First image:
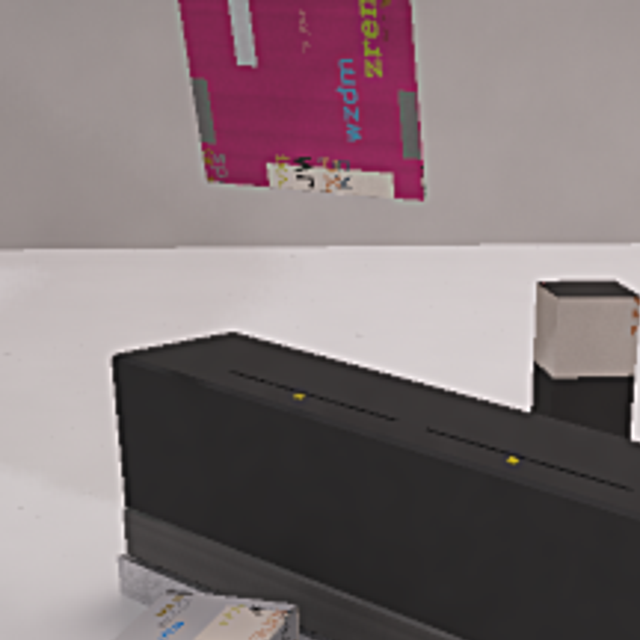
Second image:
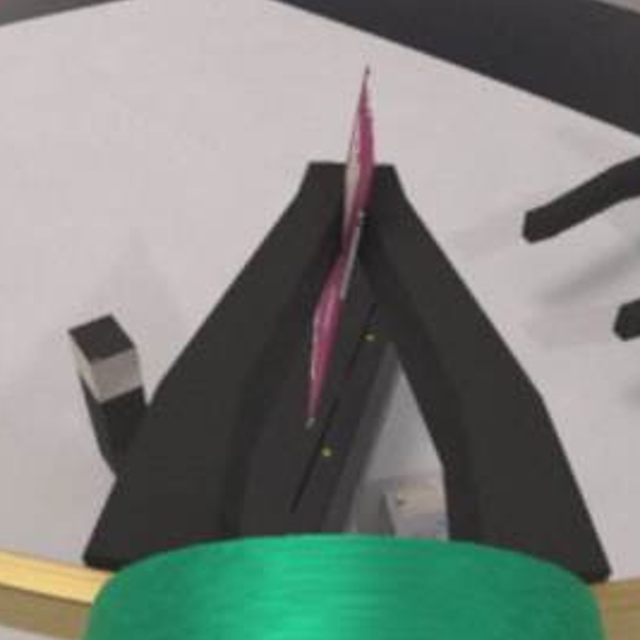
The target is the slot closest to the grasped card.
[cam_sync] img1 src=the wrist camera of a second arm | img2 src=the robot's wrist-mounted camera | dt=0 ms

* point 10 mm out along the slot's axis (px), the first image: (309, 351)
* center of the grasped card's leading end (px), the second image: (314, 359)
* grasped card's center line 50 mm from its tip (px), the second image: (343, 229)
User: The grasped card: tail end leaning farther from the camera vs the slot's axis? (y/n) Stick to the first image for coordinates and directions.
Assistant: no
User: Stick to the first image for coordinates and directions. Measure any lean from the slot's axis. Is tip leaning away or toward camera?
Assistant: away
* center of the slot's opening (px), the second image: (316, 450)
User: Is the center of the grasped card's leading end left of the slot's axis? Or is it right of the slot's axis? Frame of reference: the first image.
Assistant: right
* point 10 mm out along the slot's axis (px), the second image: (317, 432)
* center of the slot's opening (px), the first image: (310, 395)
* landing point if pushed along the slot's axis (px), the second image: (311, 448)
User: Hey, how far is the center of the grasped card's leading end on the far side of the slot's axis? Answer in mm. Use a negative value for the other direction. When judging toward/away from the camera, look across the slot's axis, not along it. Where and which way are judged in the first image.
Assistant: 1.0
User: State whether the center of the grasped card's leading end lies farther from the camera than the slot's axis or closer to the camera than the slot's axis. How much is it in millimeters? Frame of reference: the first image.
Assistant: farther, 1.0 mm
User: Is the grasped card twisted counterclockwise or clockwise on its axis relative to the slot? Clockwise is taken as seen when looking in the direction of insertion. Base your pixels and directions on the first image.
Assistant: counterclockwise
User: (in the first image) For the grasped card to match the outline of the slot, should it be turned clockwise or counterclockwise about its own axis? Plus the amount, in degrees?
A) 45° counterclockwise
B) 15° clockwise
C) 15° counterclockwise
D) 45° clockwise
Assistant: B
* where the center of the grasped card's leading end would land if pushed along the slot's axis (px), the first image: (318, 393)
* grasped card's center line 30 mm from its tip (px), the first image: (295, 37)
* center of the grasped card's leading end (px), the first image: (313, 190)
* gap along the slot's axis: 44.1 mm
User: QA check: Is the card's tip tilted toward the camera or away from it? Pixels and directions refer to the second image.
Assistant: The tip is tilted 2° away from the camera.
